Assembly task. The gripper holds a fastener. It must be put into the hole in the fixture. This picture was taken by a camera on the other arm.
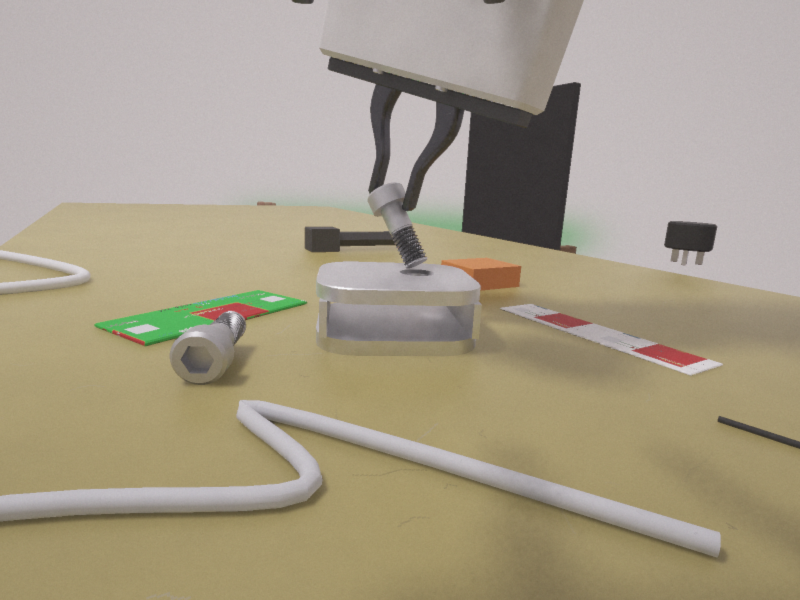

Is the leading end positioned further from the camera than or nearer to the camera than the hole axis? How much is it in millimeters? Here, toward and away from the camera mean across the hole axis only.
Can't tell exactly from this view: probably between 4.0 mm further and 15.0 mm further. I'd look again from closer, or from another side.
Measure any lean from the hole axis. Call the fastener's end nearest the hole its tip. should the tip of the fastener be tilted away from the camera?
yes
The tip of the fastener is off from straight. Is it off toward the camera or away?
toward
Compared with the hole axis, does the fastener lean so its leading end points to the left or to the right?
Right
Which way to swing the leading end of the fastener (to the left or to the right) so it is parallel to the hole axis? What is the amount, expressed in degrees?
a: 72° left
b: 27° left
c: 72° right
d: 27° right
b
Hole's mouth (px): (417, 272)
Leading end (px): (417, 263)
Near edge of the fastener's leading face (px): (415, 262)
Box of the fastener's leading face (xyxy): [406, 258, 428, 269]
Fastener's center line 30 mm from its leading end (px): (391, 207)
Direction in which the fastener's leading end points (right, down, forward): [0.41, 0.91, -0.11]
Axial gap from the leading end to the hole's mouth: 3.1 mm
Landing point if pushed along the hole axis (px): (416, 270)
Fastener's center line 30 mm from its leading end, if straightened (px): (420, 199)
